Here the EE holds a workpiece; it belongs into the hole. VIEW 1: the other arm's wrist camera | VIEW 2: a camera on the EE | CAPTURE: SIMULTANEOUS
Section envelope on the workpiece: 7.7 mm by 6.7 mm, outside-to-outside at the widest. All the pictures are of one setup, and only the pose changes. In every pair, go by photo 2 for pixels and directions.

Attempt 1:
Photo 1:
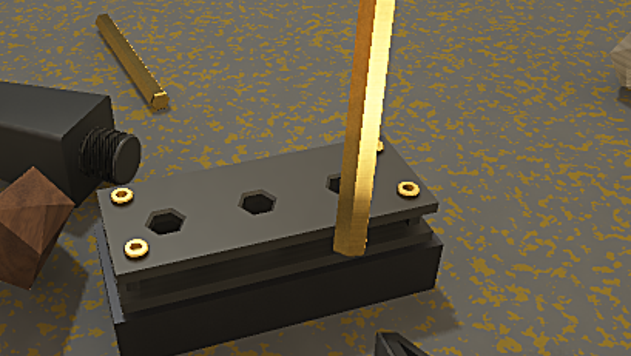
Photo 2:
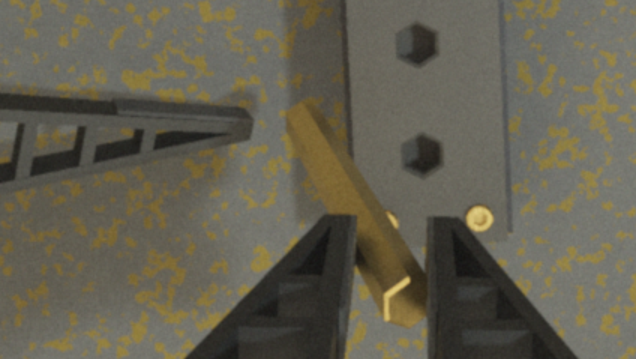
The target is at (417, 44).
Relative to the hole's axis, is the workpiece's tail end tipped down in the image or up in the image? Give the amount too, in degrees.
9° down
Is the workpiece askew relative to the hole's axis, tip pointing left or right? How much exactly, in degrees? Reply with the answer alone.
17° left
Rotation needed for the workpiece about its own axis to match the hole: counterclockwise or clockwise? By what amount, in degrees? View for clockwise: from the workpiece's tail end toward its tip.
1° counterclockwise
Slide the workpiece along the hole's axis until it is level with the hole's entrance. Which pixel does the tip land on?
(302, 117)
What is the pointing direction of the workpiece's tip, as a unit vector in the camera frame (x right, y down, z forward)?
[-0.36, -0.21, 0.91]
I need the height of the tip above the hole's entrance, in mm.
1

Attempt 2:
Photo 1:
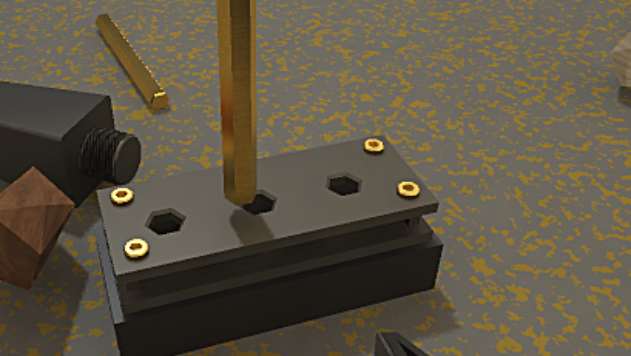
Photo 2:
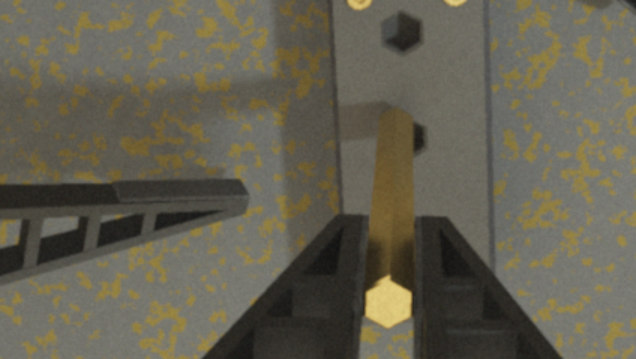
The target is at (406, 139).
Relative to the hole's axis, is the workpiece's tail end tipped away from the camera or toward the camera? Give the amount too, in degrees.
0°
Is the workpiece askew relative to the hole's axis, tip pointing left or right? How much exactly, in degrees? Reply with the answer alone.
0°
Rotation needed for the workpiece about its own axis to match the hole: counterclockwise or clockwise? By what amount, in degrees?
5° counterclockwise
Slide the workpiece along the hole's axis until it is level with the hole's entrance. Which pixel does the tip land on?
(396, 117)
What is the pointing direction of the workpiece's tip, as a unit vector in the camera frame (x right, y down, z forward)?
[-0.07, -0.18, 0.98]
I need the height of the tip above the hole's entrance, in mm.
4

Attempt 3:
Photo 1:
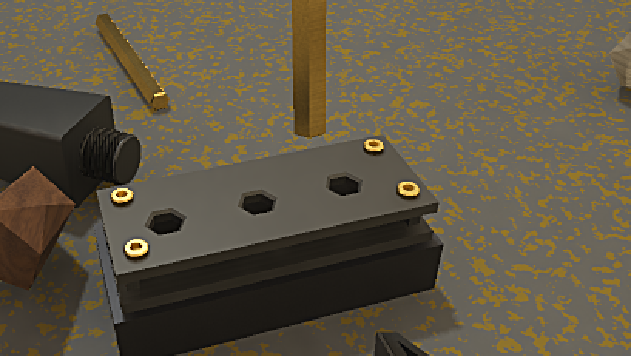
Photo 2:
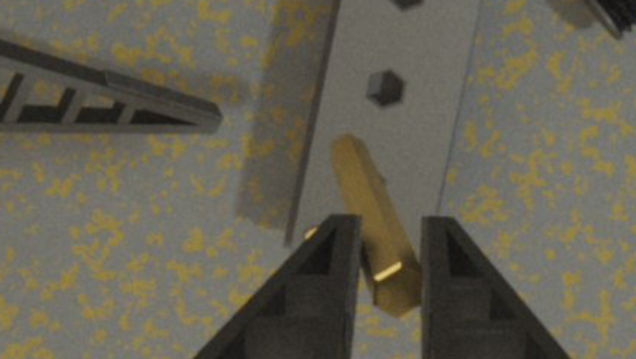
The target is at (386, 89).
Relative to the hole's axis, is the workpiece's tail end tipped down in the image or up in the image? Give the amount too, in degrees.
2° down
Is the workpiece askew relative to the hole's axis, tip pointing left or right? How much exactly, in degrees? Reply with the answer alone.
7° left
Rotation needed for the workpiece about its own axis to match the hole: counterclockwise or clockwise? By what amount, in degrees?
9° clockwise
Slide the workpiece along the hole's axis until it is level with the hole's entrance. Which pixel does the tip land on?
(350, 127)
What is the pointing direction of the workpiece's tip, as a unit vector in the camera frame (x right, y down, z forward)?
[-0.23, -0.09, 0.97]
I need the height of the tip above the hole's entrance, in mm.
22

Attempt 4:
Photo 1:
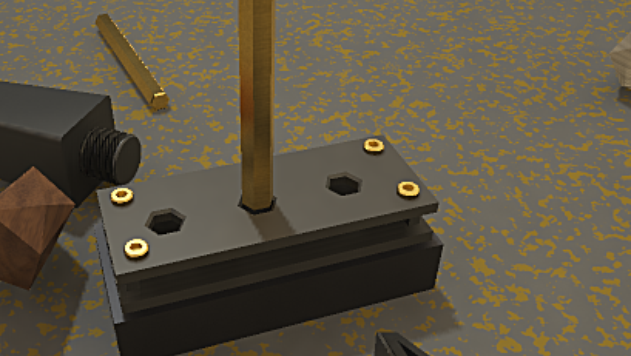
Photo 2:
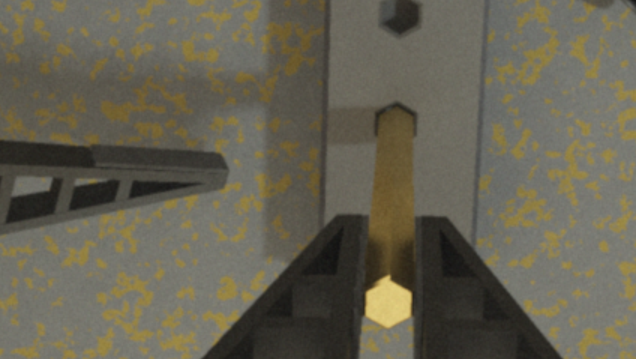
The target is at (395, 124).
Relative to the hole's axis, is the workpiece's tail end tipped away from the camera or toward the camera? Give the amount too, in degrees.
0°
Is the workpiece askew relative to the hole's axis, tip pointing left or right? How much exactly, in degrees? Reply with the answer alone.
0°
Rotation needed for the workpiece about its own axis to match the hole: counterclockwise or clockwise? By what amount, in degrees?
0°
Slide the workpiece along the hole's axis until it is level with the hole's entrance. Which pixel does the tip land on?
(395, 124)
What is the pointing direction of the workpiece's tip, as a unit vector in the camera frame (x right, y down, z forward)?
[-0.07, -0.18, 0.98]
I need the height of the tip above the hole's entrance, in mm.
0

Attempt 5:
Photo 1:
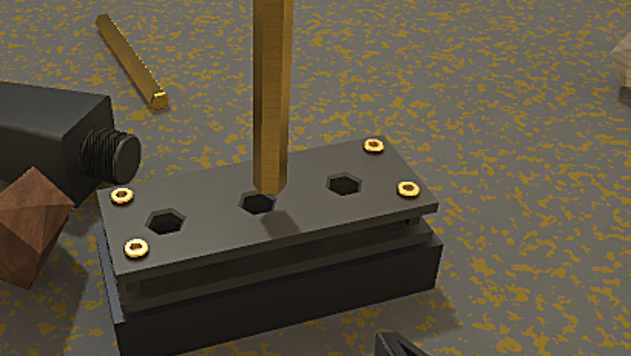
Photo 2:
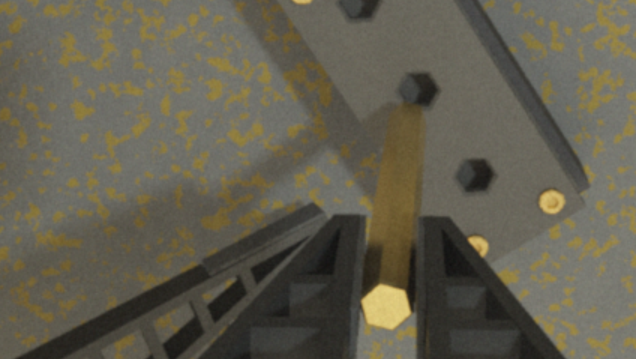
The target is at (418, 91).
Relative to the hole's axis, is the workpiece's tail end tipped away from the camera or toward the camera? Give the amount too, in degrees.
1° away
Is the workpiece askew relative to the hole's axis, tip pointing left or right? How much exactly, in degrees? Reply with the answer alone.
1° right
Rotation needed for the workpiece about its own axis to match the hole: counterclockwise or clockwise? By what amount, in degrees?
19° counterclockwise
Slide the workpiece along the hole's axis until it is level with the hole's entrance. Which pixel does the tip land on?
(408, 107)
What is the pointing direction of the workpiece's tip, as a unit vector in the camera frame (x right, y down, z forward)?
[-0.04, -0.21, 0.98]
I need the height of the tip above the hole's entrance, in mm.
7

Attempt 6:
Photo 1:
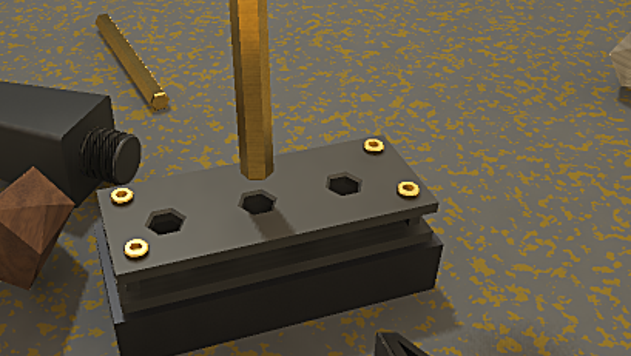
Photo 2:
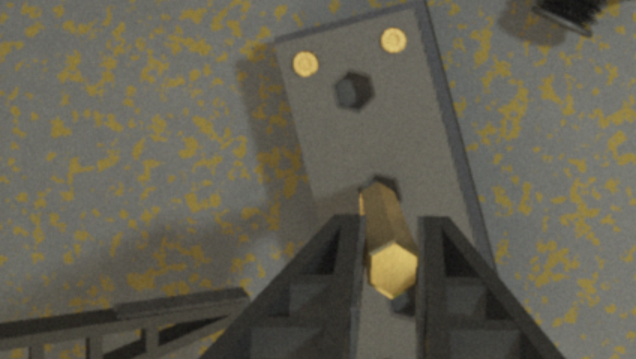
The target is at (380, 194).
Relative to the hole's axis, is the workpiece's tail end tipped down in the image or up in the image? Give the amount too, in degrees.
2° up
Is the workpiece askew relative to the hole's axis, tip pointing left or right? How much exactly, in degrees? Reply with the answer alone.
7° left
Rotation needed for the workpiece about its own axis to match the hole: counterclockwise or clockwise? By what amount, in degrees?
17° counterclockwise
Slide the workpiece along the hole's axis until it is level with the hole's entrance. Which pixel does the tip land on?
(380, 194)
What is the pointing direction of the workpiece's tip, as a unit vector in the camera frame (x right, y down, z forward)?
[-0.14, 0.09, 0.99]
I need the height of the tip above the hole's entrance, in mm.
8
